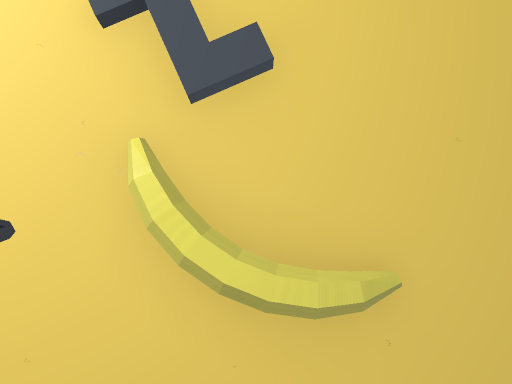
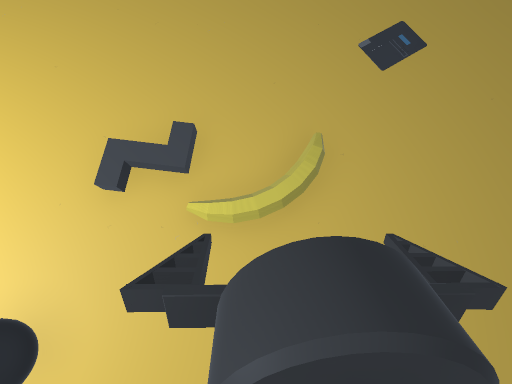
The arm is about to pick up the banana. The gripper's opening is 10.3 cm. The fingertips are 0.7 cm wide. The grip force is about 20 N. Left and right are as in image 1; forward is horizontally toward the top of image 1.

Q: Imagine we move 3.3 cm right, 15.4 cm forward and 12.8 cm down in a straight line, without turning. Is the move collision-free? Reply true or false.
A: false
